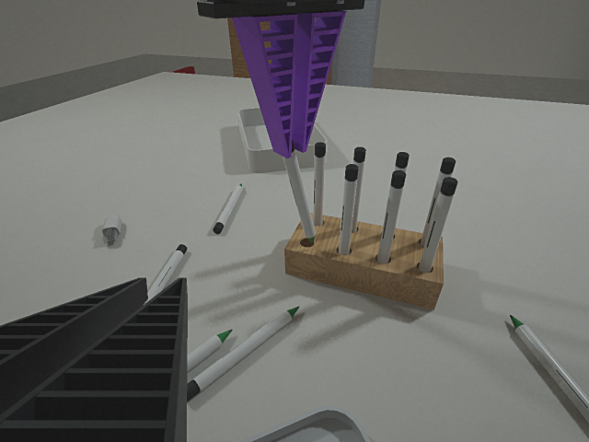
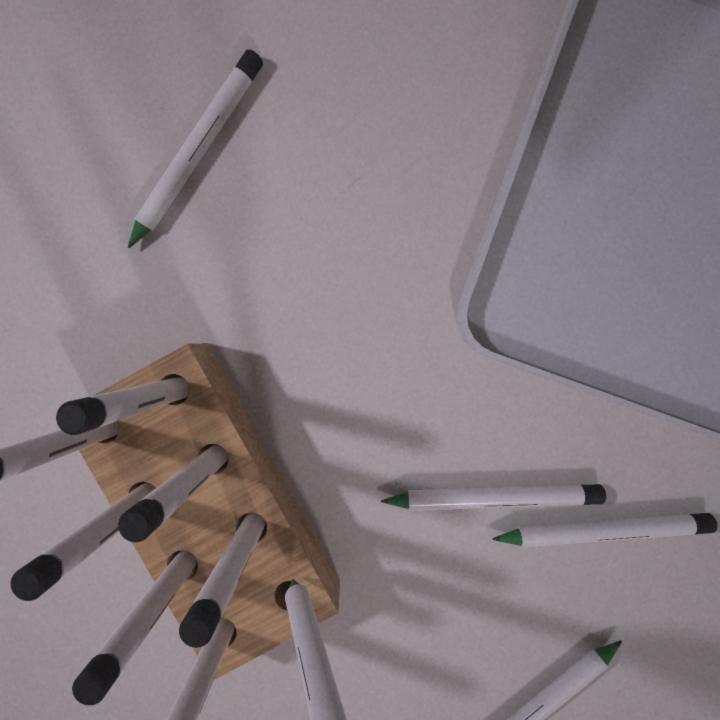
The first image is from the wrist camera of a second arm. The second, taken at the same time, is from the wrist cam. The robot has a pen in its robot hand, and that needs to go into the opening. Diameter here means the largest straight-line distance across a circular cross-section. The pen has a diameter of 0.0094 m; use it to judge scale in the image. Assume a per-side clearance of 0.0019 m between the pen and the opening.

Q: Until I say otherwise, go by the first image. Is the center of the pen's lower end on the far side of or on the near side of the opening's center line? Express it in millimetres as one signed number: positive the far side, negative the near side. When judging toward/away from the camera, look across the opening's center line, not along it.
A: -7.7
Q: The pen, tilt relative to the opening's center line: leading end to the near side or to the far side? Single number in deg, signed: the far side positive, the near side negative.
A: 8
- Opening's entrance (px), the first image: (307, 242)
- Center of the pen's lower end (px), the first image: (312, 244)
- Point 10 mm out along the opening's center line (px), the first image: (307, 233)
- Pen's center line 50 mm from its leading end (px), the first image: (301, 200)
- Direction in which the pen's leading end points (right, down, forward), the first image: [0.22, 0.71, 0.66]
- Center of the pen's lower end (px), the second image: (292, 580)
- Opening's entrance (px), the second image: (289, 595)
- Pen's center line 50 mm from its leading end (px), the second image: (311, 653)
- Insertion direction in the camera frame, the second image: [-0.01, -0.04, 1.00]
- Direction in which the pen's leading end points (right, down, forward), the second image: [-0.25, -0.08, 0.97]
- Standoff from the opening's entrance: 4.6 mm
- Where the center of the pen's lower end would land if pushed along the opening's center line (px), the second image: (294, 575)
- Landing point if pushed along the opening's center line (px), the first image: (312, 248)
